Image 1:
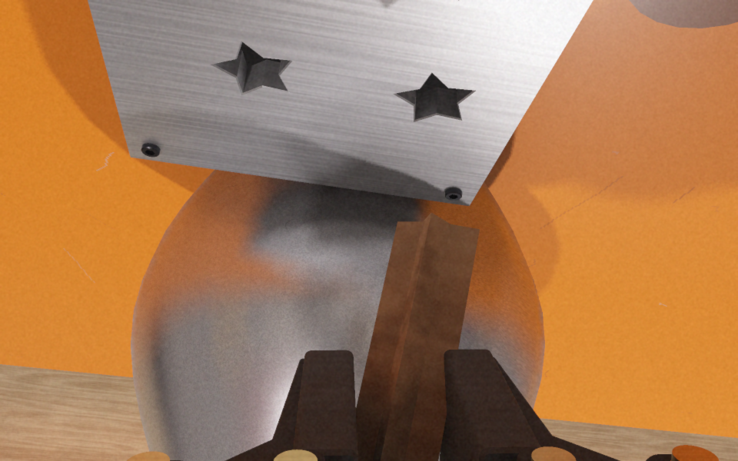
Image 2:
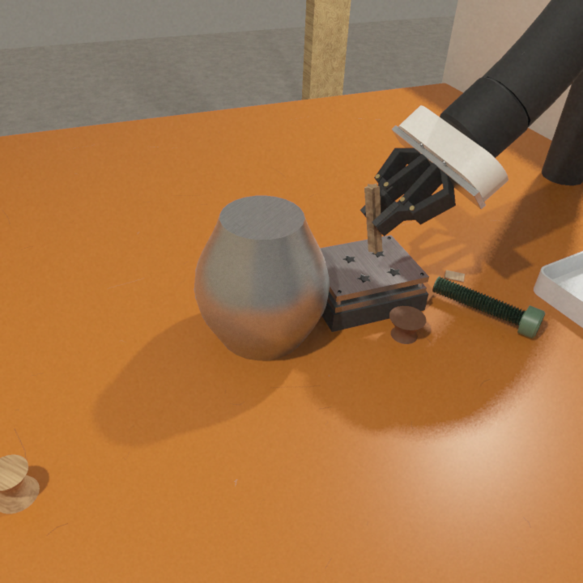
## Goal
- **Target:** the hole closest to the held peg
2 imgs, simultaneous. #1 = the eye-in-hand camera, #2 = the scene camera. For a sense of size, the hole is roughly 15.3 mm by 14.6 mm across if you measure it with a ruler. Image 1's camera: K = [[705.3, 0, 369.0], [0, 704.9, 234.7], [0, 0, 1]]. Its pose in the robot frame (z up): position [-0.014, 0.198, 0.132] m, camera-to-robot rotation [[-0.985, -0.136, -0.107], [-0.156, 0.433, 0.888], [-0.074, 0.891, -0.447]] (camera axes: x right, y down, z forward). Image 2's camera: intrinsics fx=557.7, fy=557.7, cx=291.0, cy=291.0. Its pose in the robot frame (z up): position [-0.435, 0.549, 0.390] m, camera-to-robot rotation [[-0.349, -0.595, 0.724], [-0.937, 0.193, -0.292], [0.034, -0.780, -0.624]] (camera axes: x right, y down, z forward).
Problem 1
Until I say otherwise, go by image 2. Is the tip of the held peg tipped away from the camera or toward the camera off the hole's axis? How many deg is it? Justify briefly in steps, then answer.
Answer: Tip at x=375, y=250
50 mm back along its center line: x=373, y=204
If it were straight, that would be at x=382, y=206
The difference has a component of 1.0 px away from the camera
At about 0.53 px/mm, that's 1.0 / 0.53 = 1.9 mm
Its back end leans asin(1.9 / 50) = 2° that way, so its tip points toward the camera
=> toward, 2°

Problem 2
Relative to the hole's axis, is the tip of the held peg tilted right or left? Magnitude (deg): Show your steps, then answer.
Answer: Tip at x=375, y=250
50 mm back along its center line: x=373, y=204
If it were straight, that would be at x=382, y=206
The difference has a component of 9.4 px left
At about 1.07 px/mm, that's 9.4 / 1.07 = 8.8 mm
Its back end leans asin(8.8 / 50) = 10° that way, so its tip points right
=> right, 10°

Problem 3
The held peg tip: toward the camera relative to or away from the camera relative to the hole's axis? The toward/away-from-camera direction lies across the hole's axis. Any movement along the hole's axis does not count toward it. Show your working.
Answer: Image 2: tip at x=375, y=250, hole at x=364, y=278
Image 1: tip at x=440, y=230, hole at x=435, y=100
Let g be the gap along the axis, d the offset away from image 2's camera, and s the offset to the right in image 2
s ≈ 7.0 mm
In image 2 it looks 29.1 mm out along the axis: 0.8 g + 0.6 d = 29.1
In image 1 it looks 21.3 mm out along the axis: 0.79 g - 0.42 d - 0.44 s = 21.3
Solving: g = 33.1 mm, d = 4.3 mm
=> away

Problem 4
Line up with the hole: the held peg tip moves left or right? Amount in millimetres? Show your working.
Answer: Tip at x=375, y=250, hole at x=364, y=278
Gap along the axis ≈ 33.1 mm
Pushed straight in, it lands at x=371, y=276
Its miss has a component of 6.8 px right
Scale that way ≈ 0.98 px/mm
Offset = 6.8 / 0.98 = 6.9 mm
=> left, 6.9 mm

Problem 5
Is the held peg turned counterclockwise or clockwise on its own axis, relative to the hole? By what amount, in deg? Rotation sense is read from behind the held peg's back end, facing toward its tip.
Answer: counterclockwise, 7°

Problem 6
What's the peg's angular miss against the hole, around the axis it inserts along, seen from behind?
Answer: 7 degrees counterclockwise
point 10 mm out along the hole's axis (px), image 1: x=433, y=142
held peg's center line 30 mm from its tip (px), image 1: x=404, y=410
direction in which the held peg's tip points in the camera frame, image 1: [0.22, -0.92, 0.34]
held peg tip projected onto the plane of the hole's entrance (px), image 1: x=445, y=74

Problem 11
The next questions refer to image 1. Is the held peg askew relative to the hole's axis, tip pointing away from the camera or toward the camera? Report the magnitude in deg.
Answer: toward, 6°

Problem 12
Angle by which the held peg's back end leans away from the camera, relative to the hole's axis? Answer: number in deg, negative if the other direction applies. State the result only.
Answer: 6
